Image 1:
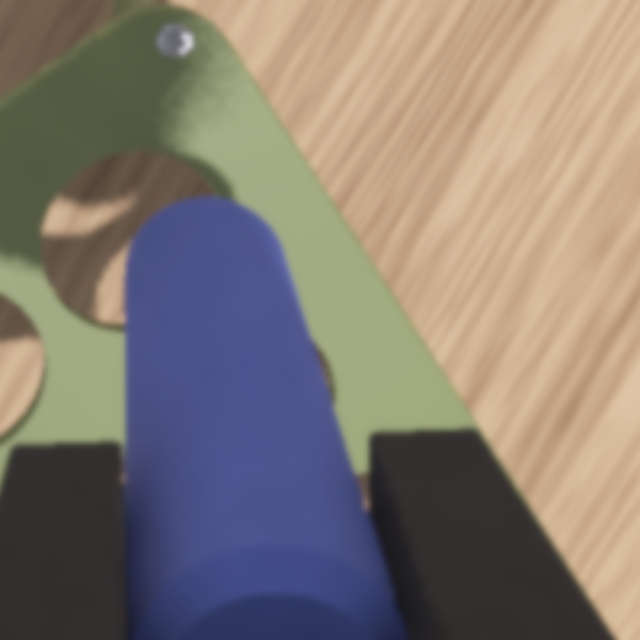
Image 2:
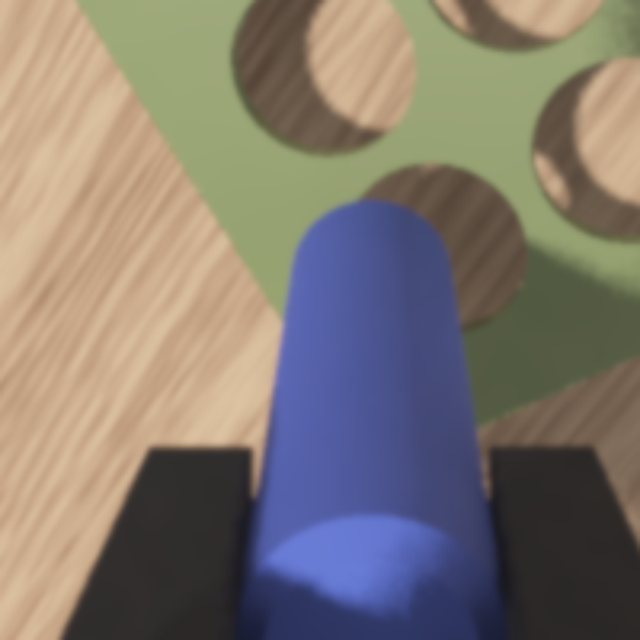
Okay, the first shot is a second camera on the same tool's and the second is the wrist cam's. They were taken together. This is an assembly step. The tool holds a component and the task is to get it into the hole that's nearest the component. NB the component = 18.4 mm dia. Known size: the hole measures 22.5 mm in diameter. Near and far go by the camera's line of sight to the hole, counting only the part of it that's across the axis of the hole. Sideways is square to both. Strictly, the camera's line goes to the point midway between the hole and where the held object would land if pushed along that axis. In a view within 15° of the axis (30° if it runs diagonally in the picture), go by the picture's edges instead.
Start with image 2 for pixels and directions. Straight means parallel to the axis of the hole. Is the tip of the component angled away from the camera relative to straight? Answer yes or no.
yes
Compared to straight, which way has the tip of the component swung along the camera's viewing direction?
Away from the camera
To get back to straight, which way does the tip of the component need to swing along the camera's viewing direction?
Toward the camera
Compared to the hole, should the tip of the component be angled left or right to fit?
Right.
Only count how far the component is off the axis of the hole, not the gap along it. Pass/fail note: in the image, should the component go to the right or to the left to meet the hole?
To the right
